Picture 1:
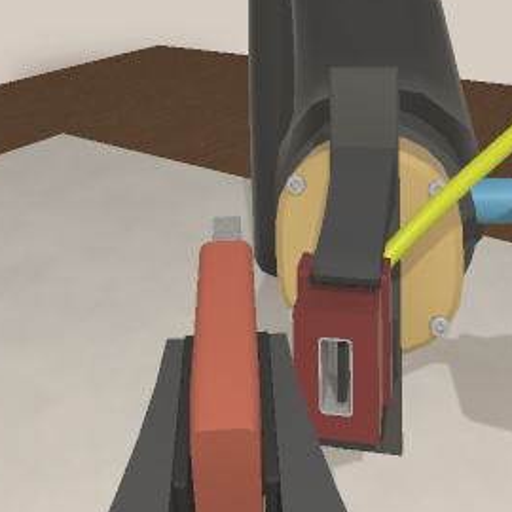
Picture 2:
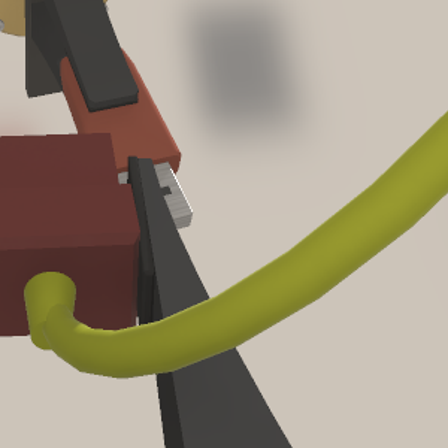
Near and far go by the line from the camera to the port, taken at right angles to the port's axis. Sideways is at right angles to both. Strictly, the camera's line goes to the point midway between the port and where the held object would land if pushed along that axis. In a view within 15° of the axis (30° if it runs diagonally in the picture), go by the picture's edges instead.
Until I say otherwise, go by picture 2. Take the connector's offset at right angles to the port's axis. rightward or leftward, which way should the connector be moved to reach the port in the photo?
leftward
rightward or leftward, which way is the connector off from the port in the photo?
rightward
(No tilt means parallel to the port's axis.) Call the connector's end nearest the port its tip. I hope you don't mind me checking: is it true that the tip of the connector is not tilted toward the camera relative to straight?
Yes
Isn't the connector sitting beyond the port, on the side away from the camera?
Yes
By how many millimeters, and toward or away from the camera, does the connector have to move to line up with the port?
20.1 mm toward the camera.
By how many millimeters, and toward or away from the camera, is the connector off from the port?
20.1 mm away from the camera.
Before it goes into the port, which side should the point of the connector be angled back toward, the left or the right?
It should be angled back toward the left.
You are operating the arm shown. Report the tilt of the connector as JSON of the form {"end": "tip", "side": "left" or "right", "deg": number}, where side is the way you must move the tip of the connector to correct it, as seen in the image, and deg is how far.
{"end": "tip", "side": "left", "deg": 11}
